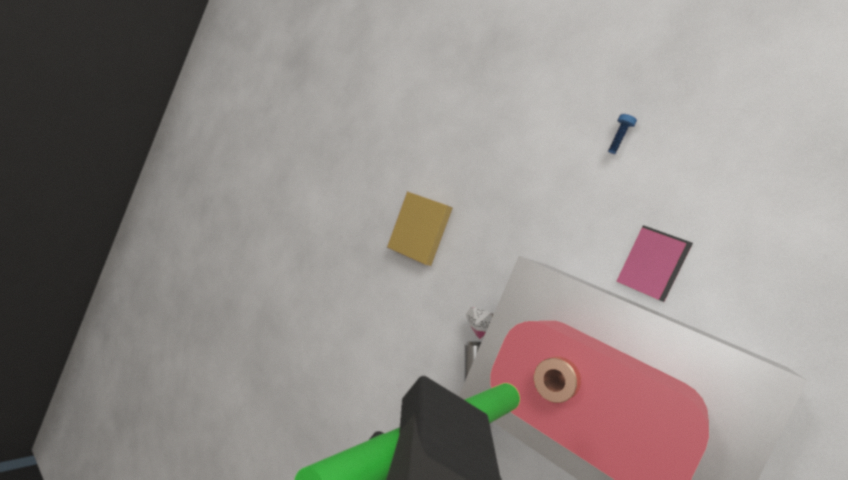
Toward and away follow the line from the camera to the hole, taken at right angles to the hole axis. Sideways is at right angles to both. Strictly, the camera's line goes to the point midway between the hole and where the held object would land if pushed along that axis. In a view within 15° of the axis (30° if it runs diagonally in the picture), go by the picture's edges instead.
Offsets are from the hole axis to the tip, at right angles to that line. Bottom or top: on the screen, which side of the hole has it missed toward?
top
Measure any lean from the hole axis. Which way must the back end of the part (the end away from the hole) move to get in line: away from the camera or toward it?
Toward it
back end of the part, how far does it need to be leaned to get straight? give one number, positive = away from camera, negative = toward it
-4°
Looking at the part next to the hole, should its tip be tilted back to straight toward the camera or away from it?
Its tip should be tilted back away from the camera.
